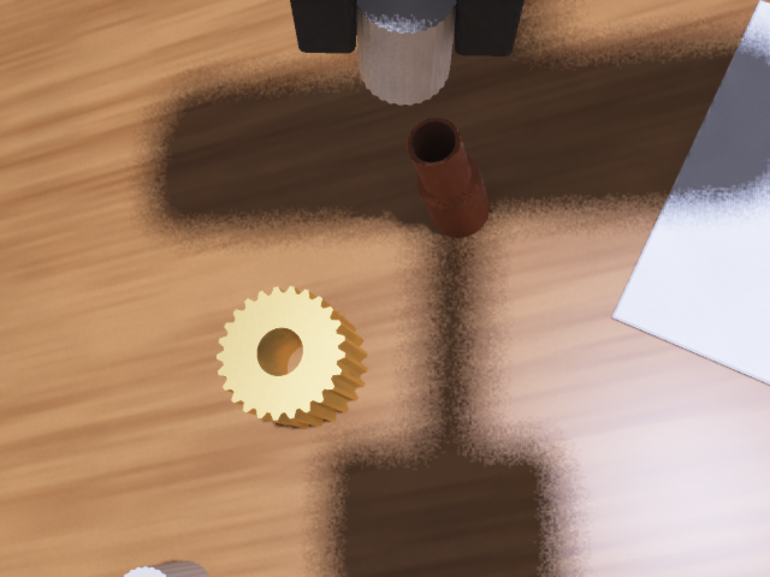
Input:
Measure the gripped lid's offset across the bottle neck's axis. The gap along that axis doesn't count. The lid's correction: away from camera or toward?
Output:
Toward the camera.

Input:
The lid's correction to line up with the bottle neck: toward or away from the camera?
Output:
Toward

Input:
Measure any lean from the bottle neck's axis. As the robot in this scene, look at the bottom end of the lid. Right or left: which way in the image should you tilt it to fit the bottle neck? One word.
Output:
right

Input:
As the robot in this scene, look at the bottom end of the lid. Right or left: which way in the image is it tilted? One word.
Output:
left
